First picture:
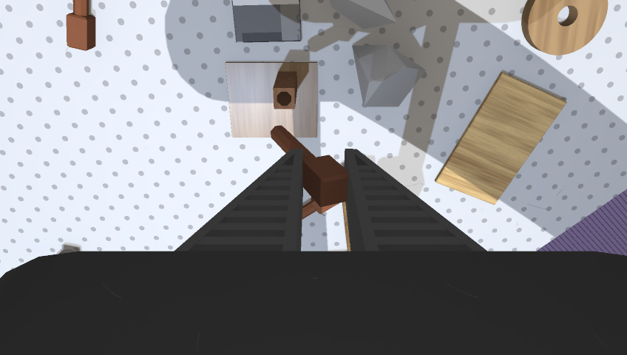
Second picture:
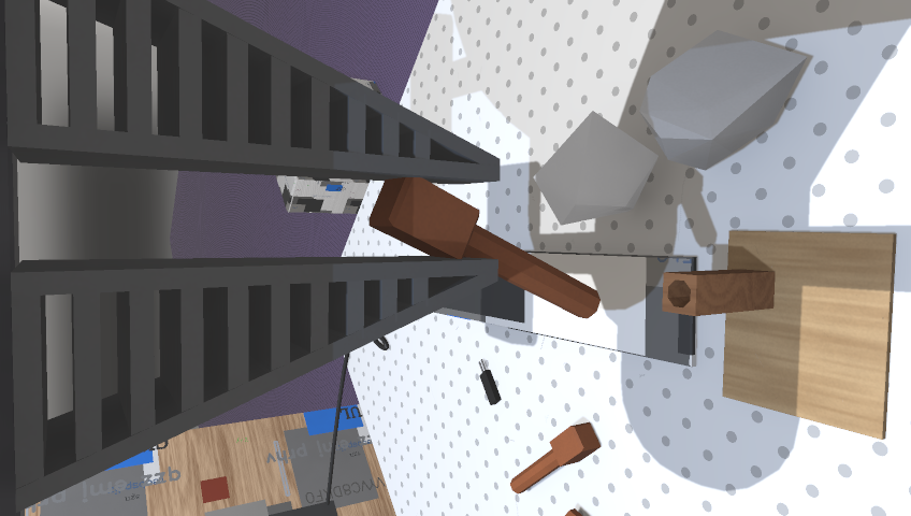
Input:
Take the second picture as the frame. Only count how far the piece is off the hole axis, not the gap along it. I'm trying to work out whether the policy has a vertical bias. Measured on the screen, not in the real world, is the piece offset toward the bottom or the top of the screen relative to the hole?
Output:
Bottom
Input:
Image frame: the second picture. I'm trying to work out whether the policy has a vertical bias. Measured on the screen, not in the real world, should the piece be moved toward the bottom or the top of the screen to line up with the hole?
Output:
Top
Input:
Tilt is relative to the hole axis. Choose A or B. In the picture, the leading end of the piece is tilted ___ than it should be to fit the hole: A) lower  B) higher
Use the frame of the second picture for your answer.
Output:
A
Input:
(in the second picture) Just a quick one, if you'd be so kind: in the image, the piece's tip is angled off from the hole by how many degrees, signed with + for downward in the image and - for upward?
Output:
+23°
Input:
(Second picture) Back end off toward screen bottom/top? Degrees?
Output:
Toward screen top, 23°
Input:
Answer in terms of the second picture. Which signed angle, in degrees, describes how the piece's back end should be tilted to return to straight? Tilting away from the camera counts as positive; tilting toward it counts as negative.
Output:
+4°
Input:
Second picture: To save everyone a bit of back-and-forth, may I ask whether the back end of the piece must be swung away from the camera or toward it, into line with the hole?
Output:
Away
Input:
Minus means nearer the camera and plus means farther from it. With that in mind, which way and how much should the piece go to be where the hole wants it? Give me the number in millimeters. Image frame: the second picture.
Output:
+4.2 mm
